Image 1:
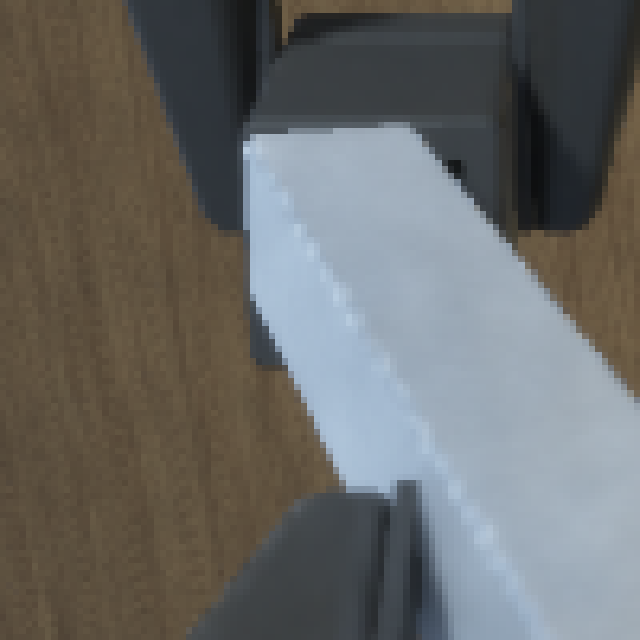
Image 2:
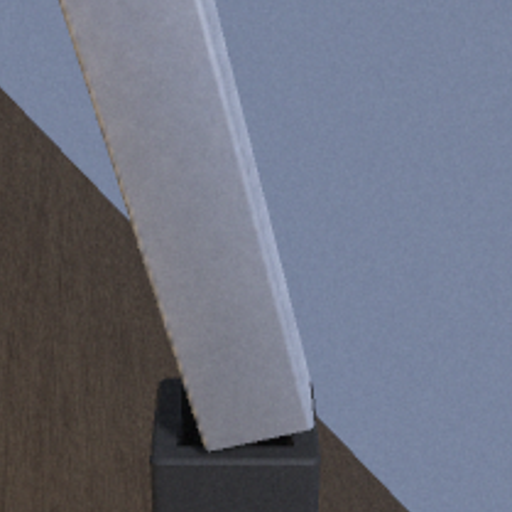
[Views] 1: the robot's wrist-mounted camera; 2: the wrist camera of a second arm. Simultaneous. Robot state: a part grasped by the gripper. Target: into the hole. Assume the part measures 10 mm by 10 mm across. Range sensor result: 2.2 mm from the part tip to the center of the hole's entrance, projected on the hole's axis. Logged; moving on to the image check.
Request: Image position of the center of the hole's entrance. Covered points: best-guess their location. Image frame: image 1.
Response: (374, 246)

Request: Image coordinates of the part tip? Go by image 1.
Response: (333, 213)

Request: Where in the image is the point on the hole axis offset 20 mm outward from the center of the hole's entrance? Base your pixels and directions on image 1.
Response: (344, 354)

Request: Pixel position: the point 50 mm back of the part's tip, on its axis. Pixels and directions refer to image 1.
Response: (523, 508)

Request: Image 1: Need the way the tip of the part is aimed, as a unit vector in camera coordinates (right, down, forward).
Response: [-0.24, -0.26, 0.94]

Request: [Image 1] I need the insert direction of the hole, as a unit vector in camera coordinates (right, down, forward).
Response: [0.01, -0.28, 0.96]

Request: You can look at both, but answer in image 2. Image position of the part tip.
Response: (258, 410)

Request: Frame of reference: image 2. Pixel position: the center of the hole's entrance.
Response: (235, 416)

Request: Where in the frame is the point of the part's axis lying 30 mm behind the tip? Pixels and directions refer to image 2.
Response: (165, 87)

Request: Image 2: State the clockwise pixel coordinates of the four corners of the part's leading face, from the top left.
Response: (206, 393), (308, 370), (314, 428), (204, 452)

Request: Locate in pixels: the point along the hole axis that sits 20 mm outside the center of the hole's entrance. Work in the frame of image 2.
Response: (235, 213)

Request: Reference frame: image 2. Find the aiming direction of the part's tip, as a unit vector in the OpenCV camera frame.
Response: [0.25, 0.79, 0.56]

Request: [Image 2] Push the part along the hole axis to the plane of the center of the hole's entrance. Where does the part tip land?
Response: (257, 431)

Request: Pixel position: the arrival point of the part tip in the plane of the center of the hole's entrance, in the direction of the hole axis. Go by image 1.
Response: (337, 203)

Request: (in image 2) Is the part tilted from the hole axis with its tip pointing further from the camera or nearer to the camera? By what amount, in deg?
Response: Further, 1°

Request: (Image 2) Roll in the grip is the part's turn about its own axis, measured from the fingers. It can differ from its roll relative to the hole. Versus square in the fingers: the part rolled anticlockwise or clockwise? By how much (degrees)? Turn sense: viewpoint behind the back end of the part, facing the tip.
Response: 0°

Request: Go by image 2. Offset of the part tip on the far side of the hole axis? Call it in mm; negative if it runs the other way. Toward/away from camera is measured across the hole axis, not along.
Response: -2.6

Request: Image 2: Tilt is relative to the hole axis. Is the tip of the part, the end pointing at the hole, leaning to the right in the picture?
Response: Yes

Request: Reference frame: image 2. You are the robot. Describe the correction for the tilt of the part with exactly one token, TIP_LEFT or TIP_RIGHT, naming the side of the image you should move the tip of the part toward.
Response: TIP_LEFT

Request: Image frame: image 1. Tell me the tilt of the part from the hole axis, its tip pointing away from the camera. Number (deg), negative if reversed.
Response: 5

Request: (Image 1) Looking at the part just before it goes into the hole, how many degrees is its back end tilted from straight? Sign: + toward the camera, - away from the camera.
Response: +5°

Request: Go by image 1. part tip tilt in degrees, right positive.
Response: -14
